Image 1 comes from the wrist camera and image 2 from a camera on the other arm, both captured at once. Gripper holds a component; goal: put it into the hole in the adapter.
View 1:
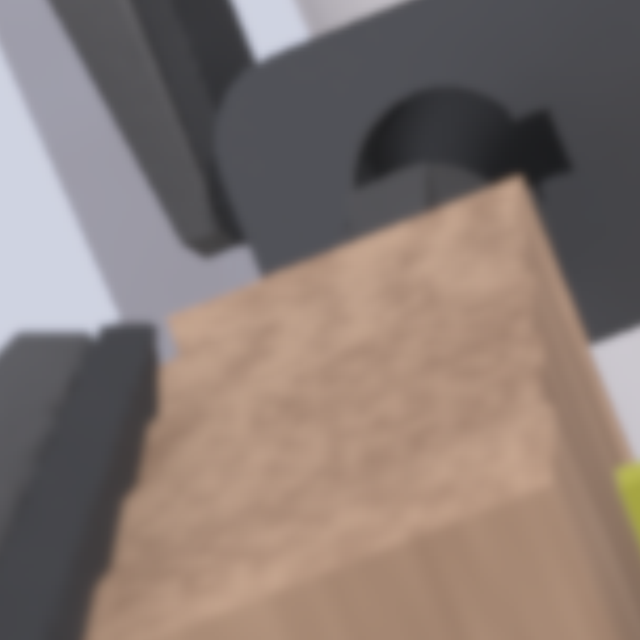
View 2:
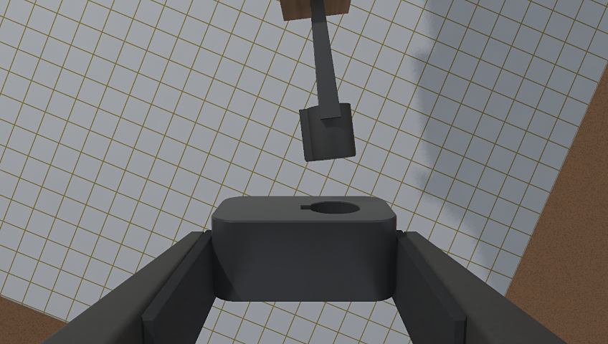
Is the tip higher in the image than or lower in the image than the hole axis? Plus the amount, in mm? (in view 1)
2.2 mm lower
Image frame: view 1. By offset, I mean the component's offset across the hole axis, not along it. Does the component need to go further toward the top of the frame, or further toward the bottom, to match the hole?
Further toward the top
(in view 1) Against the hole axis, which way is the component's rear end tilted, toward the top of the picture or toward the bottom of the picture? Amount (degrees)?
6 deg down
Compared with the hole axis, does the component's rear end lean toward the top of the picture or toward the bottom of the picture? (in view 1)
Down
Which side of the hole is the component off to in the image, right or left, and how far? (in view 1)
Right, 0.8 mm
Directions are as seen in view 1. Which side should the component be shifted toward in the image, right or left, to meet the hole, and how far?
Left, 0.8 mm
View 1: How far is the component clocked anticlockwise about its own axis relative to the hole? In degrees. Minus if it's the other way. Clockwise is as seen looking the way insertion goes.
-1
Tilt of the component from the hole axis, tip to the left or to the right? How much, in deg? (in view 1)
10 deg left
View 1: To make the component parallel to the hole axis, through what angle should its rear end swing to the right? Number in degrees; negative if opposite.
-10
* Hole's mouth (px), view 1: (446,185)
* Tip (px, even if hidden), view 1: (432,250)
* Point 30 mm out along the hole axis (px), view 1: (337,266)
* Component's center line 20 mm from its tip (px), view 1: (432,364)
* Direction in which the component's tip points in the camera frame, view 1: [-0.01, -0.13, 0.99]
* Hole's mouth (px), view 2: (334,207)
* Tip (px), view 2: (334,158)
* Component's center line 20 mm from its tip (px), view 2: (323,63)
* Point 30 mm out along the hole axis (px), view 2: (335,59)
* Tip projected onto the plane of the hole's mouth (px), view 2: (333,204)
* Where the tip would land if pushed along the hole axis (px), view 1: (461,224)
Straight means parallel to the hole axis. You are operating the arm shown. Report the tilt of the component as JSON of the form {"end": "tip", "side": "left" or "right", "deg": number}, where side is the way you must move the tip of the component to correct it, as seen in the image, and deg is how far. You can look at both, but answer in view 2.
{"end": "tip", "side": "left", "deg": 7}
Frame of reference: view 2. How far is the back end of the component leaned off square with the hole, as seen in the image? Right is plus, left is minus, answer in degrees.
-7°
